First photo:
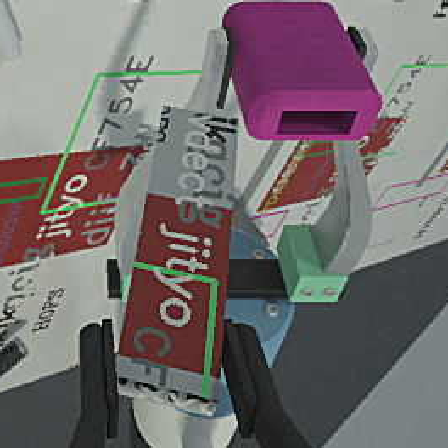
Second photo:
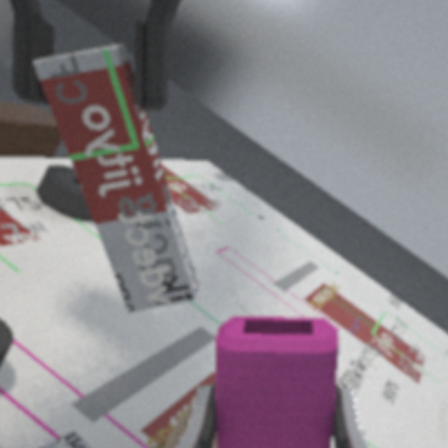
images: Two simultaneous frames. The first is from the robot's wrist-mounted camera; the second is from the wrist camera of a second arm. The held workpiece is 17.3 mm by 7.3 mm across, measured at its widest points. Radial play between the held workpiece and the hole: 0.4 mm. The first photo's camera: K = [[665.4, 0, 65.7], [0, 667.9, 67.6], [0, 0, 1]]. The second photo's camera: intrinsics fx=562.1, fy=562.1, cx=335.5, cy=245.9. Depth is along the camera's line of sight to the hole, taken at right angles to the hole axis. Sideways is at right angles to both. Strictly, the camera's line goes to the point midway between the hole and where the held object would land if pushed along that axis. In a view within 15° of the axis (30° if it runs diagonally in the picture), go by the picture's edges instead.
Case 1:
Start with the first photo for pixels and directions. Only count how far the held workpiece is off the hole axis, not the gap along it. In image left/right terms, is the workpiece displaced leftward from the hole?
Yes
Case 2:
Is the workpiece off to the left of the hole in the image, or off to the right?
It's off to the left.
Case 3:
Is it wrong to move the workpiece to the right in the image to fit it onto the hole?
No
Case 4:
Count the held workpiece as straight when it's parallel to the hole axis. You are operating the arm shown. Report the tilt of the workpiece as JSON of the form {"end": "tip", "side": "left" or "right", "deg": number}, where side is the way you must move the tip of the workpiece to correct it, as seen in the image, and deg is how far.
{"end": "tip", "side": "left", "deg": 14}
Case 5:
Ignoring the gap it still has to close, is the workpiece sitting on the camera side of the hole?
Yes
